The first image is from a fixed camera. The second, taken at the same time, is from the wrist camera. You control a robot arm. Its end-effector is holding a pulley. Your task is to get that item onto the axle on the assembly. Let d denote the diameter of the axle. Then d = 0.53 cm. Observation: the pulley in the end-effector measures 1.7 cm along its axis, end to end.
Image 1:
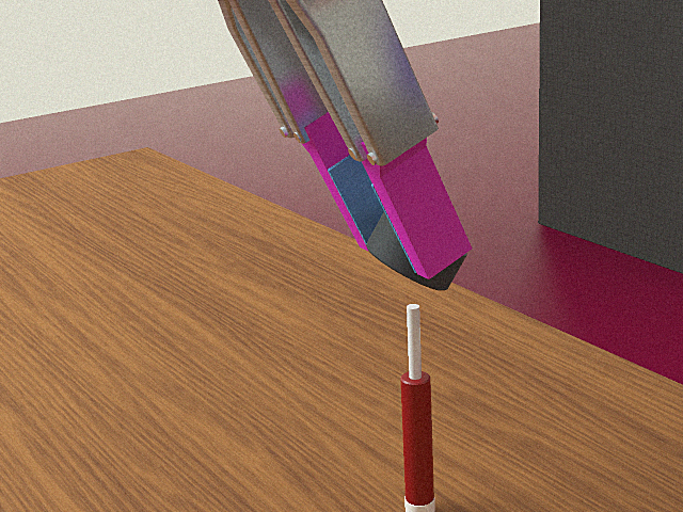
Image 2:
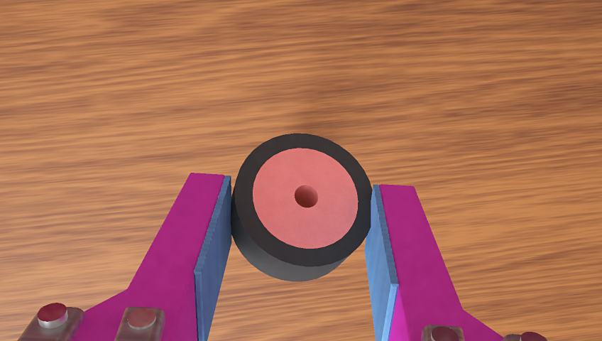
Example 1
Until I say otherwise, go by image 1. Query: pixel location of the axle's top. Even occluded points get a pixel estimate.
(413, 306)
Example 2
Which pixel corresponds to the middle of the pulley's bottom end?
(406, 267)
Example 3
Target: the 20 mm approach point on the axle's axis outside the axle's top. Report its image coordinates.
(411, 260)
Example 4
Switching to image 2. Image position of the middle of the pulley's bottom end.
(293, 217)
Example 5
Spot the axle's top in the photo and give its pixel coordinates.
(299, 205)
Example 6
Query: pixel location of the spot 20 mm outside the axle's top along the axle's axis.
(305, 217)
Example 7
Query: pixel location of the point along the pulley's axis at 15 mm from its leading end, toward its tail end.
(304, 198)
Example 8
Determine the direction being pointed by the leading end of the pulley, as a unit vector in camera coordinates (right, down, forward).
[-0.22, 0.41, 0.88]
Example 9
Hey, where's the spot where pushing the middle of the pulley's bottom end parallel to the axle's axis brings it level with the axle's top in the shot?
(290, 208)
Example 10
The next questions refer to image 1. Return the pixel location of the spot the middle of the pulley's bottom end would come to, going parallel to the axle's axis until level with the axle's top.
(407, 304)
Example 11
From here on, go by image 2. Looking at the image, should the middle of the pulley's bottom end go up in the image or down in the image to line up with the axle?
Up
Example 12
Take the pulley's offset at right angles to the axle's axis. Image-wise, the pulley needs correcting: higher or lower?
Higher
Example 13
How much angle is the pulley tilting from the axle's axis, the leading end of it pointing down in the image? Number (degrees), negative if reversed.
30
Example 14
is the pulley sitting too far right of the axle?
no
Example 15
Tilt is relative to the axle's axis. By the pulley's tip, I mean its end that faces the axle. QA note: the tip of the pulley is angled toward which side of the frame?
Left
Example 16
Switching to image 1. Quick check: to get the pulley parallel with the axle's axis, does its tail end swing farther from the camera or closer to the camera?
Closer
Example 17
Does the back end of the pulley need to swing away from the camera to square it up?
No
